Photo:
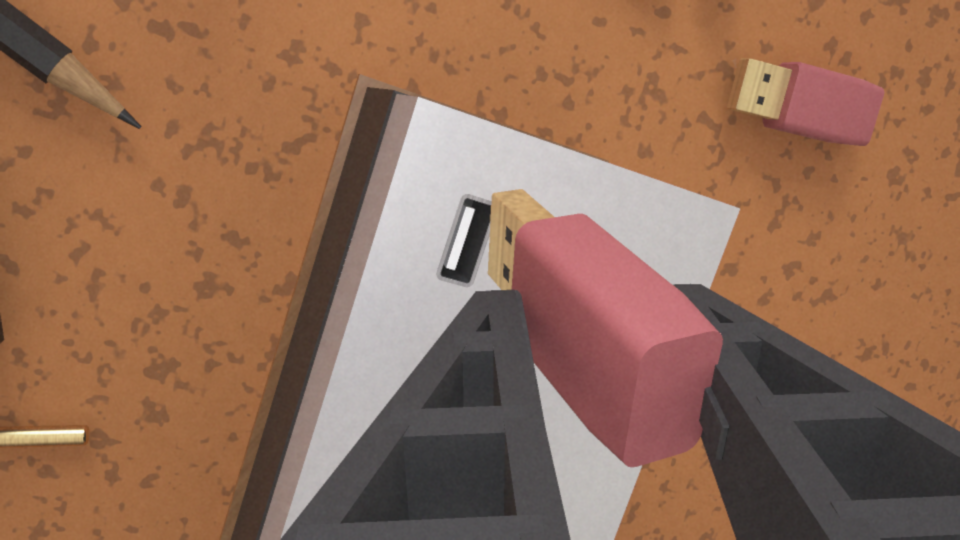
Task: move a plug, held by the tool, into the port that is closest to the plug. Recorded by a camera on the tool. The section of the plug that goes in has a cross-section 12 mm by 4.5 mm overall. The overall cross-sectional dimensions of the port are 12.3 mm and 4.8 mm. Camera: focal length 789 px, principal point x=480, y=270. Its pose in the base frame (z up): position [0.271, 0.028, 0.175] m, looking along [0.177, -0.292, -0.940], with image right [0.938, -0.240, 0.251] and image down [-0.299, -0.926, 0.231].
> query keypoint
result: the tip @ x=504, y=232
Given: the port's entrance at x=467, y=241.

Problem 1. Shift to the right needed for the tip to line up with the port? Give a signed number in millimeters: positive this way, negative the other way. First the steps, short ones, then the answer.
Tip at x=504, y=232, port at x=467, y=241
Gap along the axis ≈ 14.5 mm
Pushed straight in, it lands at x=477, y=213
Its miss has a component of 10.0 px to the right
Scale that way ≈ 6.54 px/mm
Offset = 10.0 / 6.54 = 1.5 mm
Final answer: -1.5
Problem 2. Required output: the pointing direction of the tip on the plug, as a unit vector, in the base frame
[-0.10, 0.30, -0.95]
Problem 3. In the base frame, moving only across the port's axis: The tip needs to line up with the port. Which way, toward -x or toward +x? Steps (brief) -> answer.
Move to the right ≈ -1.5 mm, along [0.97, -0.25, 0.00]
Move toward the bottom of the picture ≈ 4.0 mm, along [-0.25, -0.97, 0.00]
x: -1.5 × 0.97 + 4.0 × -0.25 = -2.5 mm
Final answer: -x
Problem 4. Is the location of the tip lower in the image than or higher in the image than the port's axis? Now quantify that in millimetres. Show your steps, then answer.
Tip at x=504, y=232, port at x=467, y=241
Gap along the axis ≈ 14.5 mm
Pushed straight in, it lands at x=477, y=213
Its miss has a component of 26.8 px toward the top of the picture
Scale that way ≈ 6.62 px/mm
Offset = 26.8 / 6.62 = 4.0 mm
Final answer: 4.0 mm higher
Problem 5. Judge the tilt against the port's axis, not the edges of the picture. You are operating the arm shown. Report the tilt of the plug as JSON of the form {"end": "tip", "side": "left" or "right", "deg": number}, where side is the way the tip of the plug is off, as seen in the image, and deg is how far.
{"end": "tip", "side": "left", "deg": 10}
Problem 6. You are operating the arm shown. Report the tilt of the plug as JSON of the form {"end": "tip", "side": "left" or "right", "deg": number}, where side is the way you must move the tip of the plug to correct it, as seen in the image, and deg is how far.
{"end": "tip", "side": "right", "deg": 10}
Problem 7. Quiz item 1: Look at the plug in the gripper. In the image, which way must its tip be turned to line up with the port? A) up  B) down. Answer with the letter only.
B
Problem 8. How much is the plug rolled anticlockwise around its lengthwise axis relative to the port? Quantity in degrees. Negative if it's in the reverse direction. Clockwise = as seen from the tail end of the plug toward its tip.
22
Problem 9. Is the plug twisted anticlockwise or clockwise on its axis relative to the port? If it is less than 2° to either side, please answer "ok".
Anticlockwise
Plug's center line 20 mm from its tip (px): x=580, y=309
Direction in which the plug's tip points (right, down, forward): [-0.40, -0.47, 0.79]
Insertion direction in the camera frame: [-0.25, -0.23, 0.94]
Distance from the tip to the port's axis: 4.3 mm
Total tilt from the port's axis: 18°
